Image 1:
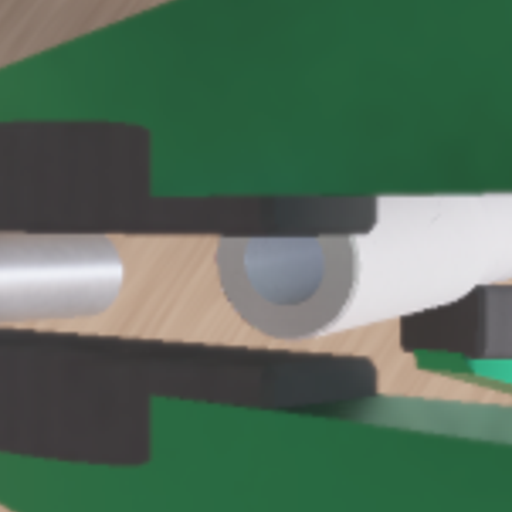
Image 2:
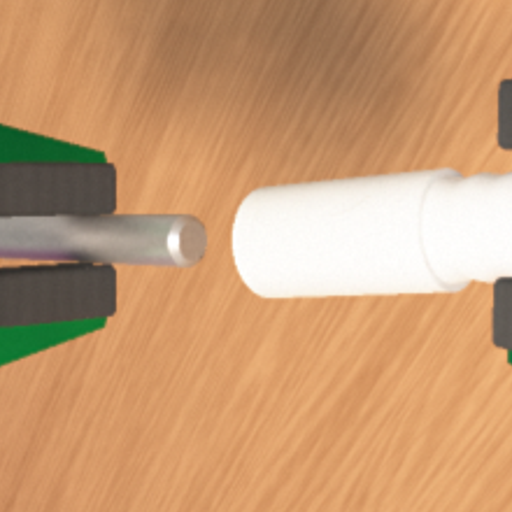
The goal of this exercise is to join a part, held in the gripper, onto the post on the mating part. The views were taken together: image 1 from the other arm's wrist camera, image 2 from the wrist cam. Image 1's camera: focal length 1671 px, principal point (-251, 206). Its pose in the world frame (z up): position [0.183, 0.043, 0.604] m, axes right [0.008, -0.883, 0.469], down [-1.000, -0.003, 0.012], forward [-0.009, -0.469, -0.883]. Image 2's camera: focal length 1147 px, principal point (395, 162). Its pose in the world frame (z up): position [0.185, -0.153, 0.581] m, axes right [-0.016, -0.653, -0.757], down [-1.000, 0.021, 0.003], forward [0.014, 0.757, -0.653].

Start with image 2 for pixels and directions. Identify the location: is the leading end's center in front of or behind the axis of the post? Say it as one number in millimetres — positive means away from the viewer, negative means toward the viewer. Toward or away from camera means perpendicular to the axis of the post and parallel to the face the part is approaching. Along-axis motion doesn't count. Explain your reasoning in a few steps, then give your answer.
Image 2: leading end at (268, 242), post at (192, 241)
Image 1: leading end at (283, 262), post at (92, 271)
Let g be the gap along the axis, d the offset away from image 2's camera, and s the offset downward in image 2
s ≈ -0.1 mm
In image 2 it looks 7.9 mm out along the axis: 0.69 g + 0.72 d = 7.9
In image 1 it looks 14.2 mm out along the axis: 0.61 g - 0.79 d = 14.2
Solving: g = 16.7 mm, d = -5.1 mm
Answer: -5.1
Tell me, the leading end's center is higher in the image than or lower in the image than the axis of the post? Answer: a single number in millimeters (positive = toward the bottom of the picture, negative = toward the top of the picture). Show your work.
Leading end at (268, 242), post at (192, 241)
Gap along the axis ≈ 16.7 mm
Pushed straight on, it lands at (160, 239)
Its miss has a component of 0.9 px toward the top of the picture
Scale that way ≈ 8.56 px/mm
Offset = 0.9 / 8.56 = 0.1 mm
Answer: -0.1
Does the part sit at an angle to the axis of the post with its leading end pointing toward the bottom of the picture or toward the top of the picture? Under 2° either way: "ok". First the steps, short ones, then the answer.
Leading end at (268, 242)
20 mm back along its center line: (426, 231)
If it were straight, that would be at (422, 246)
The difference has a component of 15.1 px toward the top of the picture
At about 10.36 px/mm, that's 15.1 / 10.36 = 1.5 mm
Its tail end leans asin(1.5 / 20) = 4° that way, so its leading end points toward the bottom of the picture
Answer: Down
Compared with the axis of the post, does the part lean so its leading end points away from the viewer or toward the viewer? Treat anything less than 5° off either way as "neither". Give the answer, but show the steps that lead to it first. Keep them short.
If it were straight, the part would be seen about 48° from end-on
It's seen about 50° from end-on
Its tail end leans 50 - 48 = 2° away from the viewer, so its leading end points toward the viewer
Answer: neither
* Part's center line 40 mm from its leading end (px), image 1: (504, 221)
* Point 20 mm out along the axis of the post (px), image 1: (249, 265)
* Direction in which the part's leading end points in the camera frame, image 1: [-0.73, 0.07, -0.68]
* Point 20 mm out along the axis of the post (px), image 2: (322, 244)
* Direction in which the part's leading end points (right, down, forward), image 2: [-0.83, 0.09, 0.55]
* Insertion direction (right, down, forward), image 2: [-0.81, 0.02, 0.59]
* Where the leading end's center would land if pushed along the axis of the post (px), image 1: (151, 268)
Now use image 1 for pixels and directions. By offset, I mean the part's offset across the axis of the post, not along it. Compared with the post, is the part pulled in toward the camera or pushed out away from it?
Pulled in
